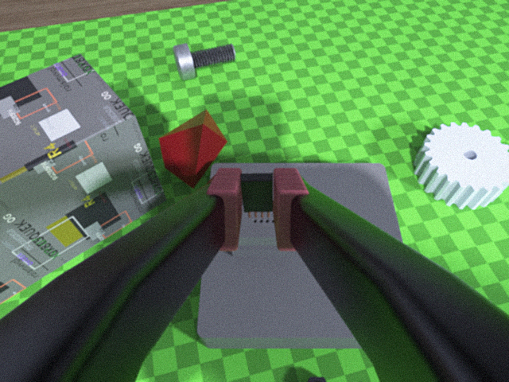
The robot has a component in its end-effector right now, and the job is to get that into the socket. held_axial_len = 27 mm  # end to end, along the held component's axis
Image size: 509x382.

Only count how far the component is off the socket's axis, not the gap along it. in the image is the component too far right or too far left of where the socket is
too far left

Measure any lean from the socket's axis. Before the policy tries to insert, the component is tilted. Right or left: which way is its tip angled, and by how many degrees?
Right, 2.1 degrees

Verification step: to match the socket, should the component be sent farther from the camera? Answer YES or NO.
YES

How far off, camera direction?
1.8 mm too close to the camera.

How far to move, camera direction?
1.8 mm away from the camera.
